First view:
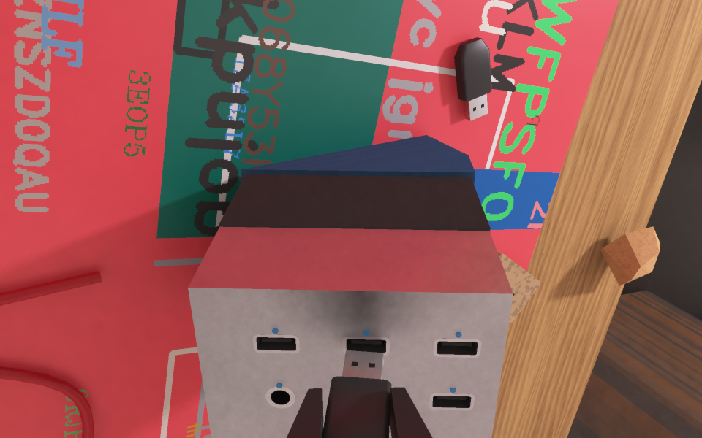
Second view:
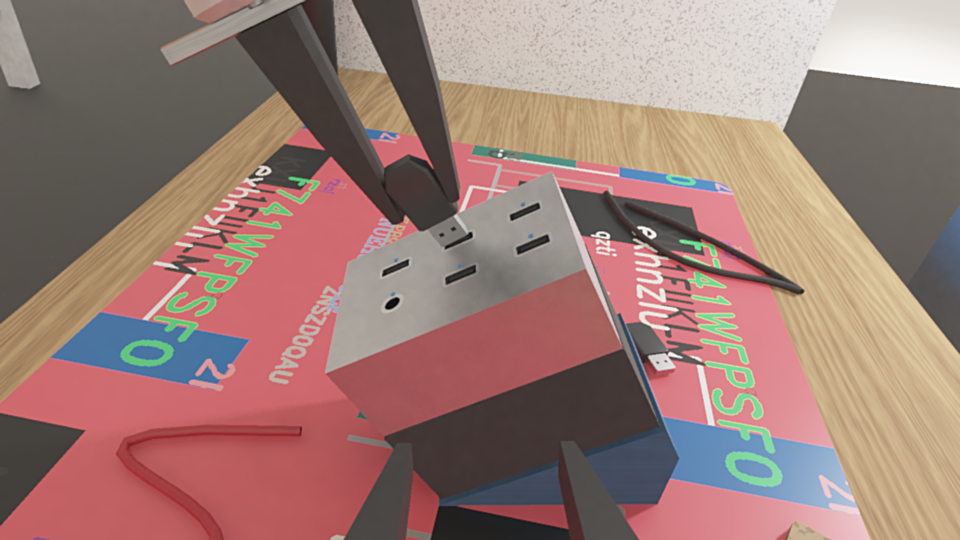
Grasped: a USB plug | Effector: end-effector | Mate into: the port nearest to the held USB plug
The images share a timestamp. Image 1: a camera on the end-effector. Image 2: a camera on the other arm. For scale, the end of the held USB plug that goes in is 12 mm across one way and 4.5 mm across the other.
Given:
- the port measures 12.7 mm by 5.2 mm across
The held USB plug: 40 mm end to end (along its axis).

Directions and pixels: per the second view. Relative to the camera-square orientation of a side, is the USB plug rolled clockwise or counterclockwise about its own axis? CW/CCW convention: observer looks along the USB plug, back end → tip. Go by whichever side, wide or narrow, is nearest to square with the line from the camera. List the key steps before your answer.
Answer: Across its tip, its midline runs from [441, 244] to [467, 231]
Square to the camera, that would run from [442, 247] to [466, 228]
So it's rolled about 19° clockwise
Final answer: clockwise
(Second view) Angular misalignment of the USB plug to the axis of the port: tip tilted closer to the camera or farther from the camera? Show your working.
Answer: If it were straight, the USB plug would be seen about 60° from end-on
It's seen about 55° from end-on
Its back end leans 60 - 55 = 5° closer to the camera, so its tip points farther from the camera
Final answer: farther
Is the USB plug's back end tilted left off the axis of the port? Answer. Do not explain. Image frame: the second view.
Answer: yes
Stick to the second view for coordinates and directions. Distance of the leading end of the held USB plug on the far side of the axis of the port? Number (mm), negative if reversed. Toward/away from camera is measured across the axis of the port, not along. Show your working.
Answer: The second view: tip at [454, 237], port at [458, 240]
The first view: tip at [364, 355], port at [366, 346]
Let g be the gap along the axis, d the offset away from the second view's camera, and s the offset to the right in the second view
s ≈ -0.8 mm
In the second view it looks 1.8 mm out along the axis: 0.86 g + 0.51 d = 1.8
In the first view it looks 3.1 mm out along the axis: 0.63 g - 0.74 d - 0.21 s = 3.1
Solving: g = 3.0 mm, d = -1.4 mm
Final answer: -1.4
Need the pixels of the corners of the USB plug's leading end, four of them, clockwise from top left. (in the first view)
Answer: [345, 349], [383, 352], [383, 362], [346, 359]
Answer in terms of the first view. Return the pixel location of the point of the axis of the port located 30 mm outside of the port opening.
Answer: [364, 417]
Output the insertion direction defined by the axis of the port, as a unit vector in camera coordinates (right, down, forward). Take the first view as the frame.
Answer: [0.04, -0.45, 0.89]
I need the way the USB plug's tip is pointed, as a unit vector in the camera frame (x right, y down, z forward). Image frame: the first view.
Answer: [0.10, -0.55, 0.83]
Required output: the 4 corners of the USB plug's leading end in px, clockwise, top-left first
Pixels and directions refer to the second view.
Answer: [441, 240], [467, 227], [468, 234], [441, 248]
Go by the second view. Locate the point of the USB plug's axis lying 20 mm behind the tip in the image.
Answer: [427, 203]
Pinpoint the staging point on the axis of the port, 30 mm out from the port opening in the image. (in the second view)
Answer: [422, 181]
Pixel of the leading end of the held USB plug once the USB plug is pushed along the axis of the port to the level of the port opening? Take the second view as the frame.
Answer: [457, 243]
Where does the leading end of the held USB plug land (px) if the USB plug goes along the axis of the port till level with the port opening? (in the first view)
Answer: [364, 349]
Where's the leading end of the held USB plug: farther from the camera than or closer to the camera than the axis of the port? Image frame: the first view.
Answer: farther
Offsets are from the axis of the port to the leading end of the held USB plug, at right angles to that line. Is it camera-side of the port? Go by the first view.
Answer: No.
